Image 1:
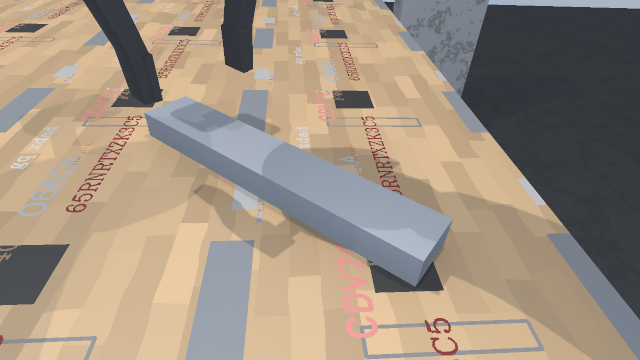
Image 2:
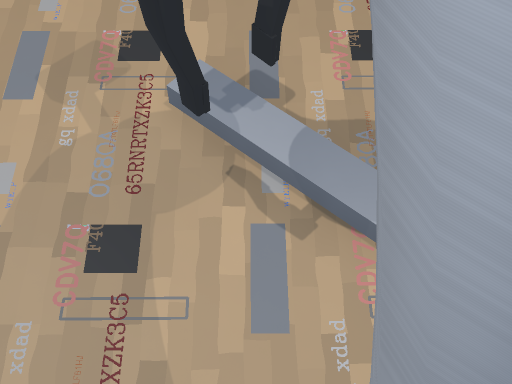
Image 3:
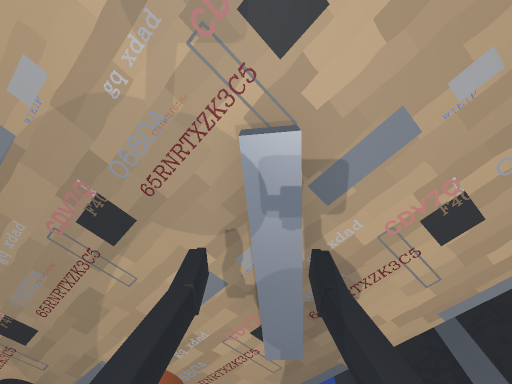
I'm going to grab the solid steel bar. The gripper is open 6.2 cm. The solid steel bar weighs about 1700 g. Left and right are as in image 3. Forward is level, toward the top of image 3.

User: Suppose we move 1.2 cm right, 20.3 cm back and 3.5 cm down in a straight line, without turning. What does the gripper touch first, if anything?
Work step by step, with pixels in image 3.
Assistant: Path of the gripper's tip: (258, 262) to (268, 382)
Height above the table: 6.6 cm to 3.2 cm
Nothing is in the way.
Answer: Nothing
